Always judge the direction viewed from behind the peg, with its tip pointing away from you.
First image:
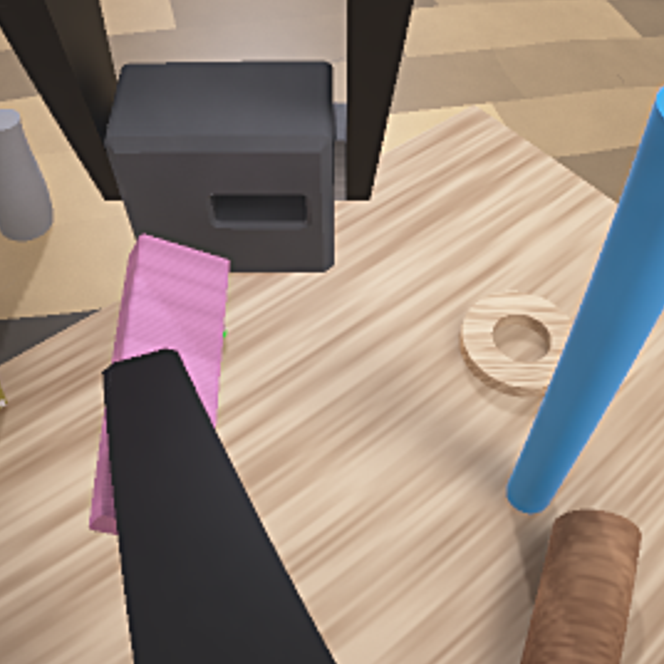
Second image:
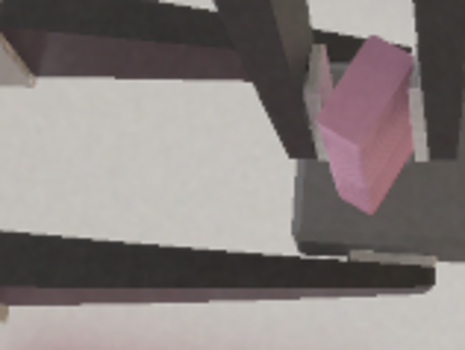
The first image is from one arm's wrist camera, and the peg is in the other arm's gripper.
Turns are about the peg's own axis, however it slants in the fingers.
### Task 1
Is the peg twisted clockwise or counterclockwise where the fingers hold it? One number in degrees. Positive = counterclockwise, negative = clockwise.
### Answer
-28.8

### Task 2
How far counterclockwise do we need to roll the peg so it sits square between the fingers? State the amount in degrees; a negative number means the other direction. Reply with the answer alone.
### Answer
28.8
